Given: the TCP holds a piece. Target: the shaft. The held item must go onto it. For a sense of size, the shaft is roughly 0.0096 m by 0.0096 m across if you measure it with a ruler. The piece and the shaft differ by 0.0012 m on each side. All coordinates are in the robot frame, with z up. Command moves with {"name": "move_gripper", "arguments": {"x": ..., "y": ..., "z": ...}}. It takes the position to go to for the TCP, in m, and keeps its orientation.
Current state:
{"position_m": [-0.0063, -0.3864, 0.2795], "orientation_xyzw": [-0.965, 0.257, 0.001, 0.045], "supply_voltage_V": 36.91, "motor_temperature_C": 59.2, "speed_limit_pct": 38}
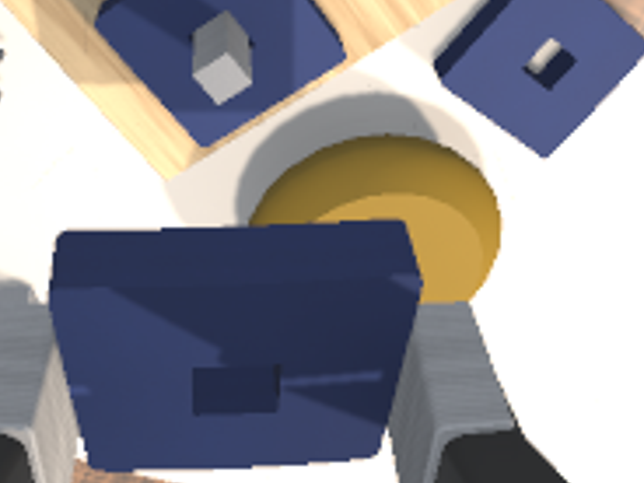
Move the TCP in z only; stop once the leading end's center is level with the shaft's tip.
{"name": "move_gripper", "arguments": {"x": -0.0063, "y": -0.3864, "z": 0.2009}}

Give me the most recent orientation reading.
[-0.965, 0.257, 0.001, 0.045]

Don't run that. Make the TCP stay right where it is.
{"name": "move_gripper", "arguments": {"x": -0.0063, "y": -0.3864, "z": 0.2795}}
